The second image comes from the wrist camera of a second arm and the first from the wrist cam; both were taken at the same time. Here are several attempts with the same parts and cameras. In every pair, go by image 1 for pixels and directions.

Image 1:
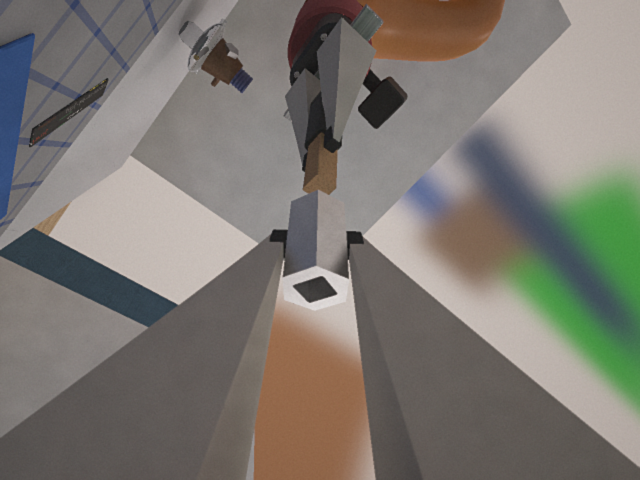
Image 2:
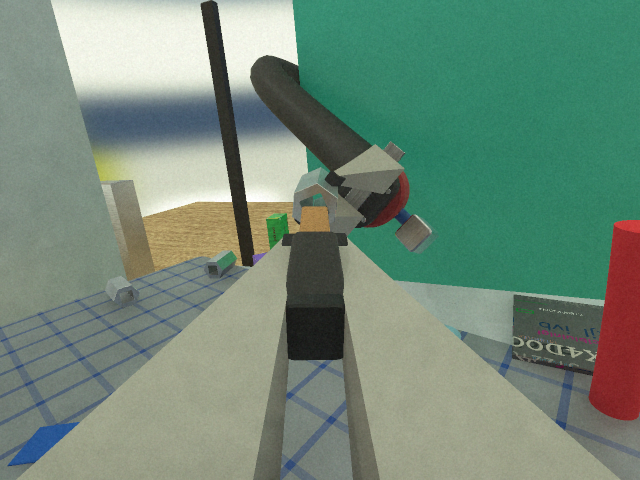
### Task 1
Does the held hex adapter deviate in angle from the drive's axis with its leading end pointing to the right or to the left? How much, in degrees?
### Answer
left, 2°
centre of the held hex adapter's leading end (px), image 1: [317, 213]

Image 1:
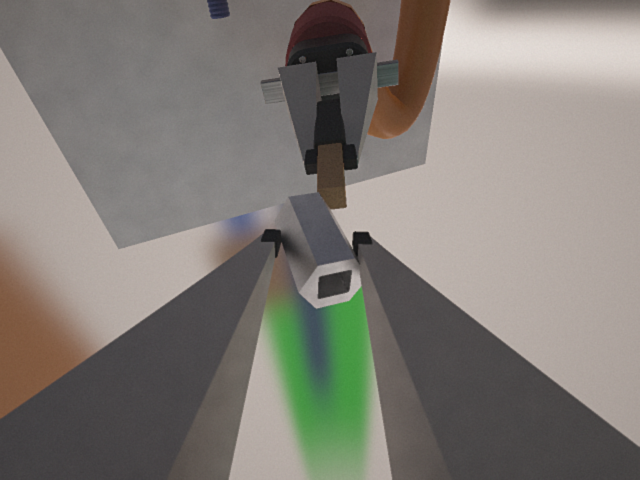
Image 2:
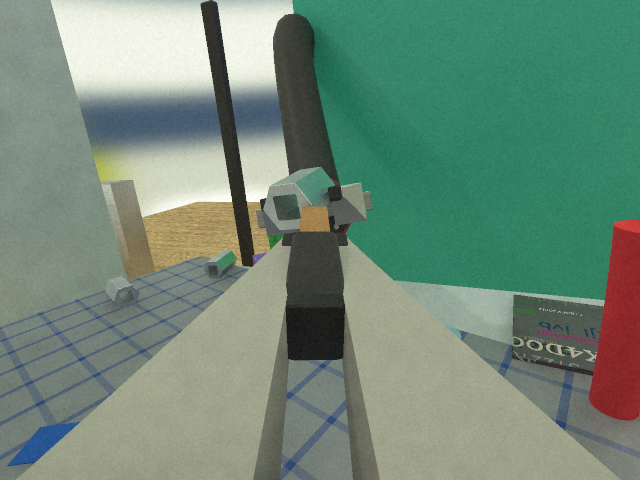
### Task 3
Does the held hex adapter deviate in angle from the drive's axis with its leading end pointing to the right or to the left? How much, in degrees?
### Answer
left, 18°
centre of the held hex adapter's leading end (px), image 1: [303, 215]

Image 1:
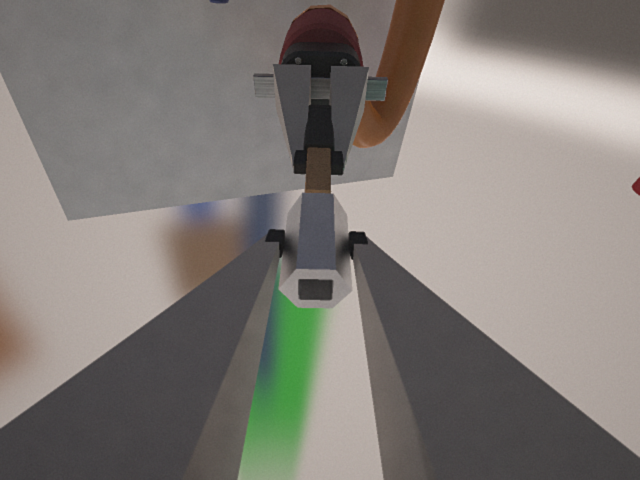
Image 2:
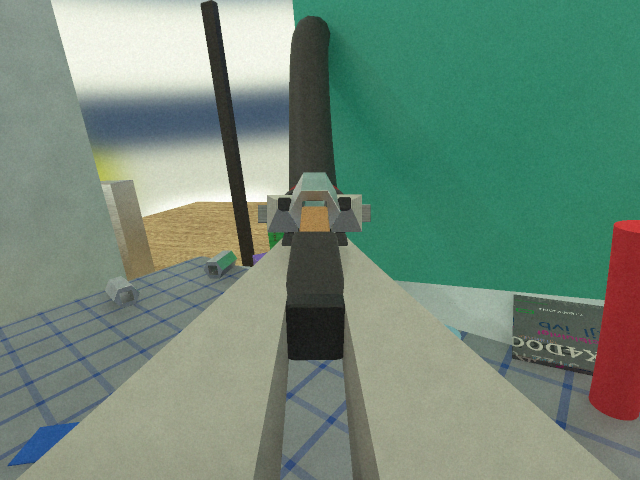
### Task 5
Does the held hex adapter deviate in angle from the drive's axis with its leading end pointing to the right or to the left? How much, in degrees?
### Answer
0°
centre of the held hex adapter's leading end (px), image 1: [317, 213]

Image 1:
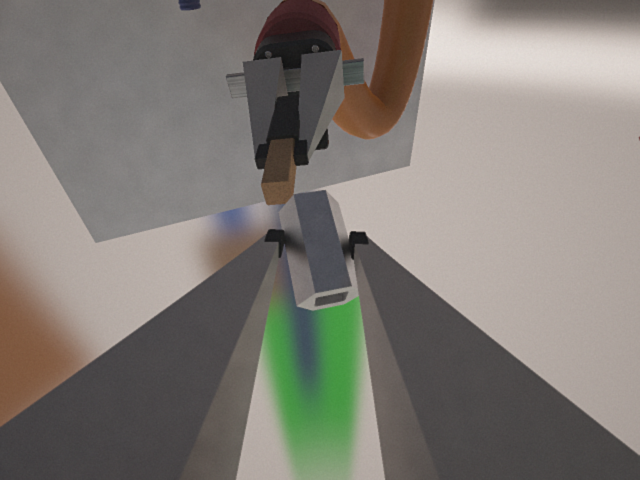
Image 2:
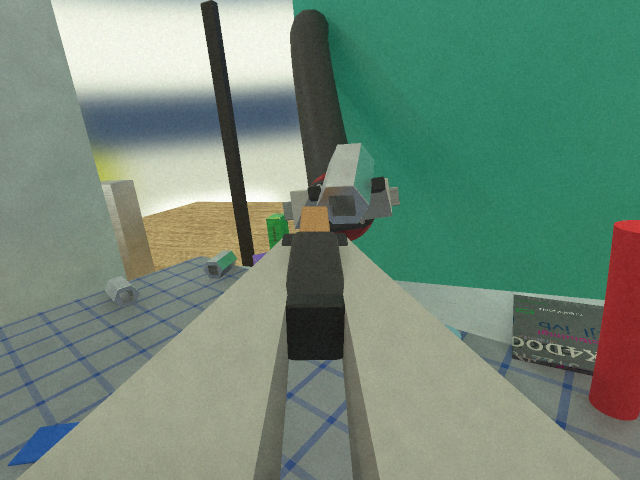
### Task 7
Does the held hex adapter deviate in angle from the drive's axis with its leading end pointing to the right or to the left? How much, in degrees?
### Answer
left, 16°
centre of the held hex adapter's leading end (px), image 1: [308, 206]

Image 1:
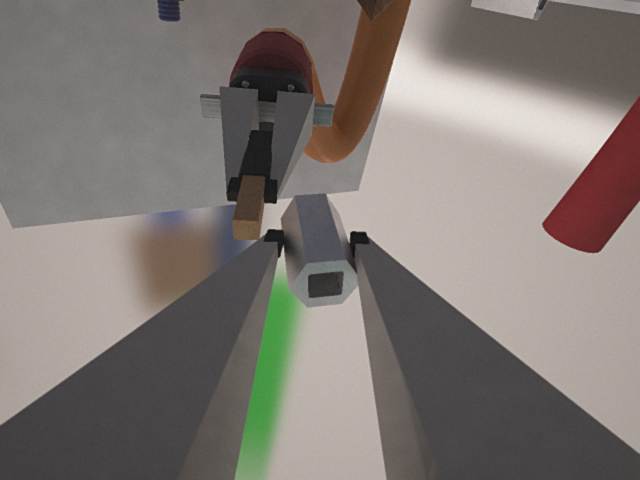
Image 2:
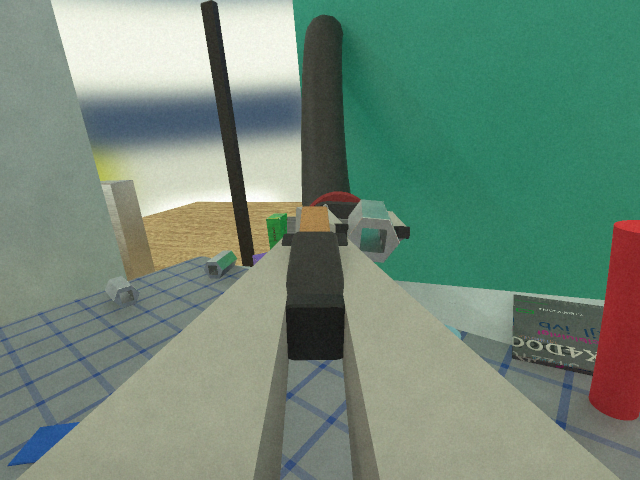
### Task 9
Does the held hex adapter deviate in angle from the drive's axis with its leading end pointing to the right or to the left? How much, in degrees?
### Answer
left, 6°
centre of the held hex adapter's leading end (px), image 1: [310, 215]

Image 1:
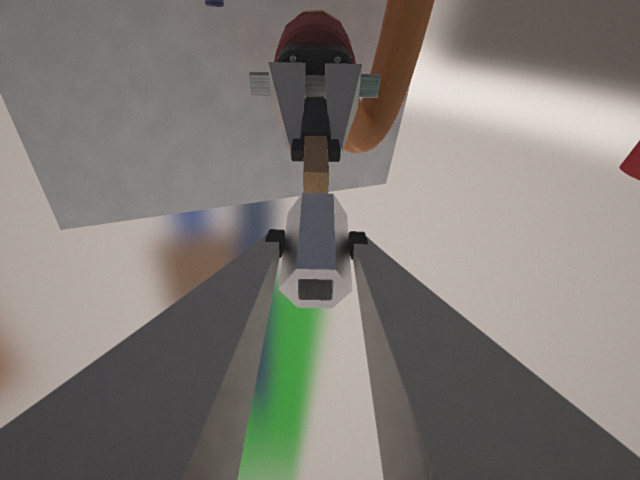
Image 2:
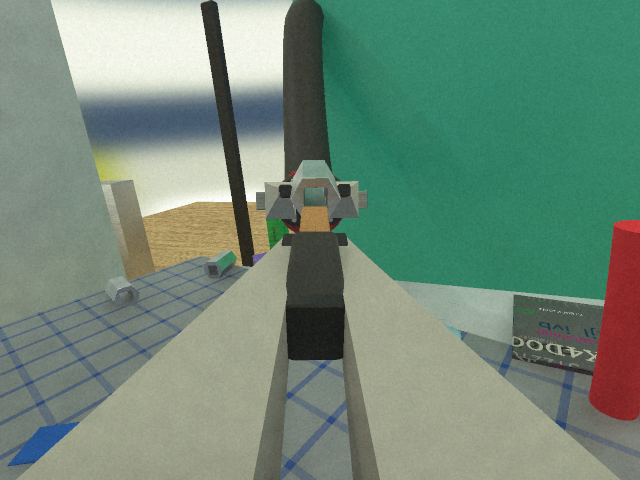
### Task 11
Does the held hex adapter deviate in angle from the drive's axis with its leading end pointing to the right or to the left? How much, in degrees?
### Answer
right, 1°
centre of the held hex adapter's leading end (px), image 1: [317, 213]
